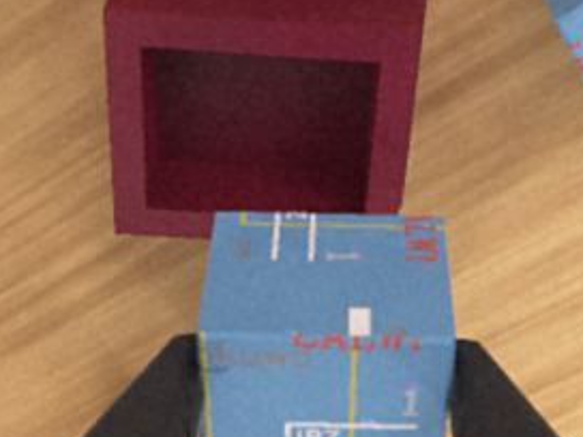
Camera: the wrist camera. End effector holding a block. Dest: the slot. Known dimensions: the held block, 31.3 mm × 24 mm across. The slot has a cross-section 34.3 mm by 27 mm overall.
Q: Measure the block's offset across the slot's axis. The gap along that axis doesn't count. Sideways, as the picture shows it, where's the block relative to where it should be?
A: Too far right
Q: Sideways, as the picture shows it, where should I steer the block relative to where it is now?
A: Further left
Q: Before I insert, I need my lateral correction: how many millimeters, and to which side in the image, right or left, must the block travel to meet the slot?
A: 12 mm, left
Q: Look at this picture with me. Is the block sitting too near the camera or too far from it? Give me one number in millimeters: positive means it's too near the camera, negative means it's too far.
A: -12 mm
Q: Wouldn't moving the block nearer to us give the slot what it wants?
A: Yes
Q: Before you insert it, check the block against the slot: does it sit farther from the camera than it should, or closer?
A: Farther
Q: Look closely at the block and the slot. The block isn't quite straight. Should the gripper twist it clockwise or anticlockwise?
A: clockwise
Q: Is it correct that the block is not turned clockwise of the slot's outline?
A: Yes
